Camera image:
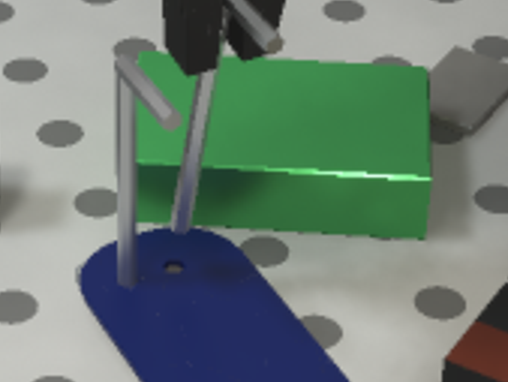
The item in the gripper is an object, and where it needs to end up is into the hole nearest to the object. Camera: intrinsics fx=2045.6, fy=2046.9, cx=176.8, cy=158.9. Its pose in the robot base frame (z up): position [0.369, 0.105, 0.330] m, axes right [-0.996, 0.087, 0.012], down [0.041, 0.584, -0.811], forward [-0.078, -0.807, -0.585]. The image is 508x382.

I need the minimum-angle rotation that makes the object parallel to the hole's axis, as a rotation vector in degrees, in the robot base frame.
[0, 8, 0]

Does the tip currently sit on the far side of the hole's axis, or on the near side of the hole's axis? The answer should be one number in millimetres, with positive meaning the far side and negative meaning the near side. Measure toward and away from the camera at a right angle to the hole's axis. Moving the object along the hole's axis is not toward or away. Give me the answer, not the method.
-2.1

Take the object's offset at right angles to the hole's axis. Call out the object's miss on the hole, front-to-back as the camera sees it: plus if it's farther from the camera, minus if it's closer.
-2.1 mm

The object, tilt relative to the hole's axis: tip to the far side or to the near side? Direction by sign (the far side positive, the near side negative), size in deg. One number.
-1

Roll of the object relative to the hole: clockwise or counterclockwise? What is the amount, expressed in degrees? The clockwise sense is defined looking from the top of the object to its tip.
Hard to tell from this view: somewhere between 15° clockwise and 41° counterclockwise. I'd look again from closer, or from another side.

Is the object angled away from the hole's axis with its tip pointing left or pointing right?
Left

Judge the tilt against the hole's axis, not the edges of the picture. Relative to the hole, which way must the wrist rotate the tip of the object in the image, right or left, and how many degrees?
Right, 8 degrees

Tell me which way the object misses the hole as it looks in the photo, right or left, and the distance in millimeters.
Right, 1.2 millimeters

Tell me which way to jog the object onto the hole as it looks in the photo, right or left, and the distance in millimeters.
Left, 1.2 millimeters

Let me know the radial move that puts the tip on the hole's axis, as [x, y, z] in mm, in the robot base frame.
[0.9, -2.2, 0.0]

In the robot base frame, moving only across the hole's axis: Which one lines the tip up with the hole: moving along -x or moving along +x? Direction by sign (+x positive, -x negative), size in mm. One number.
+0.9

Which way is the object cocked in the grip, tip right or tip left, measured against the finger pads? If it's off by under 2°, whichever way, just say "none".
Left

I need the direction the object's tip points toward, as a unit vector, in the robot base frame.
[0.13, 0.00, -0.99]

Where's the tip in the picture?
(179, 228)

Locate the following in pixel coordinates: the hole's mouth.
(174, 265)

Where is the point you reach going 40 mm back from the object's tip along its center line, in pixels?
(204, 95)

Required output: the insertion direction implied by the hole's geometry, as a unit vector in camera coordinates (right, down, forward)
[-0.01, 0.81, 0.59]

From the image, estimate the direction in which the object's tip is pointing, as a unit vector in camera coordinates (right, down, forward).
[-0.15, 0.81, 0.57]

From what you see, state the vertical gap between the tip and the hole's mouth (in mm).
13.4 mm

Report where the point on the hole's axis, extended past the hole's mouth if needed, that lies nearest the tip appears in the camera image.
(174, 223)

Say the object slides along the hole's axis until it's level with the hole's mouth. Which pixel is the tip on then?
(178, 271)

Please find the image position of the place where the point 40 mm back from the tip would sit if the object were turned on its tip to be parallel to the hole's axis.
(181, 94)
